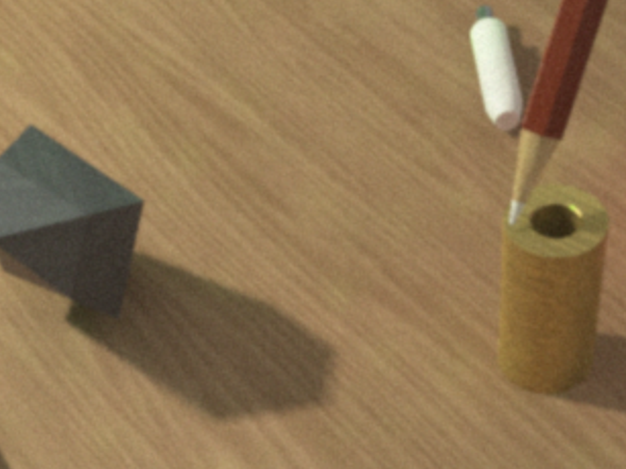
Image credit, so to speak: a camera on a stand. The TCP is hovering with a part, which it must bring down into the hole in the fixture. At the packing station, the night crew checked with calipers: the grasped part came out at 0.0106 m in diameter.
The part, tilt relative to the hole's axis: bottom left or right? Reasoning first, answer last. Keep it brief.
Bottom at (511, 223)
30 mm back along its center line: (553, 95)
If it were straight, that would be at (516, 120)
The difference has a component of 35.7 px right
At about 4.64 px/mm, that's 35.7 / 4.64 = 7.7 mm
Its tail end leans asin(7.7 / 30) = 15° that way, so its bottom points left
Final answer: Left
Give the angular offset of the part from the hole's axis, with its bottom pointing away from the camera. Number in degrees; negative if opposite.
-31
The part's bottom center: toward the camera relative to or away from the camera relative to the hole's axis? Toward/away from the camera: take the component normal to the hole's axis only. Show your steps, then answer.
Bottom at (511, 223), hole at (555, 220)
Gap along the axis ≈ 1.3 mm
Pushed straight in, it lands at (511, 227)
Its miss has a component of 9.4 px toward the camera
Scale that way ≈ 3.03 px/mm
Offset = 9.4 / 3.03 = 3.1 mm
Final answer: Toward
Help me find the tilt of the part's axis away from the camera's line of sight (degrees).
77 degrees
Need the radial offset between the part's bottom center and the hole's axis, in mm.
10.4 mm
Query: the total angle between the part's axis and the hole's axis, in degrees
34 degrees
